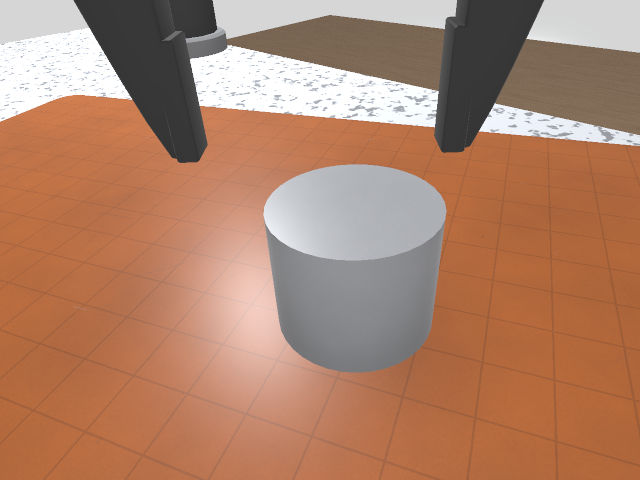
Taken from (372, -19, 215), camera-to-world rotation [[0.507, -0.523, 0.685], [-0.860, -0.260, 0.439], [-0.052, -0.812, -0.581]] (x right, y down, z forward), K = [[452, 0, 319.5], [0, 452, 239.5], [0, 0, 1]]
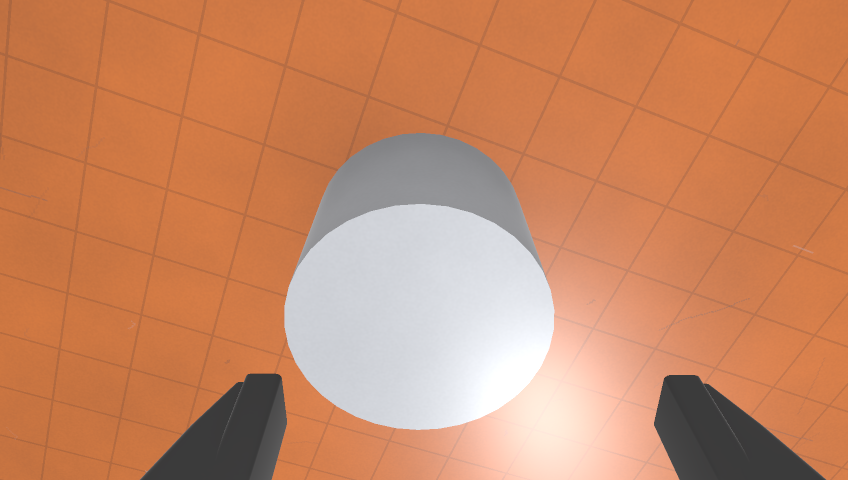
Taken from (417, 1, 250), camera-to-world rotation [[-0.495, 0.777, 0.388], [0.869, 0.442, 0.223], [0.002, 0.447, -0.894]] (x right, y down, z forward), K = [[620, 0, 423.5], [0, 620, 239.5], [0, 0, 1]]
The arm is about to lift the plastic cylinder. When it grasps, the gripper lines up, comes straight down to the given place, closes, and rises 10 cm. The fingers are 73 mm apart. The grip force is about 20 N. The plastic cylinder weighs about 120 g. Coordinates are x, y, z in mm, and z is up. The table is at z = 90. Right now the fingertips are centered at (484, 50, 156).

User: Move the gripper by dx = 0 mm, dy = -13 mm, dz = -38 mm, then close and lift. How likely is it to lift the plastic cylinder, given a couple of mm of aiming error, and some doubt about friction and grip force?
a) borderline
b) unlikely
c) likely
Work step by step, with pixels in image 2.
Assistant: Open fingertips: (265, 274) and (562, 275)
Their height above the table: 28 mm
Way in: clear.
The fingers overlap it by 20 mm from their tips.
Width at the pads: 58 mm
Once gripped, the pads press on it head-on.
Weight: about 120 g
Center of mass: (419, 273), 2 mm horizontally from the middle of where it's gripped
The pads can hold that.
Answer: c

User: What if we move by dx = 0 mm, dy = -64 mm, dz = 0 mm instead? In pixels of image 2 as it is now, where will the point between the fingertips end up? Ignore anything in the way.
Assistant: (155, 256)

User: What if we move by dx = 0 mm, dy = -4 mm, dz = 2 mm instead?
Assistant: (452, 396)

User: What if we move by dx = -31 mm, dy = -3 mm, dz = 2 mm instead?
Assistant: (551, 279)

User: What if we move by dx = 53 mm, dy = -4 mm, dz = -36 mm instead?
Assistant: (351, 437)

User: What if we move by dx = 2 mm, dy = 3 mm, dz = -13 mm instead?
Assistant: (475, 370)

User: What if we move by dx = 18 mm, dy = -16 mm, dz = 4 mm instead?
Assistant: (353, 444)

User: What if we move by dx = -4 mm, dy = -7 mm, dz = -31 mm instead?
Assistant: (445, 286)

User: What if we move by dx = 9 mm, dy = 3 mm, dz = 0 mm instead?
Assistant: (459, 434)
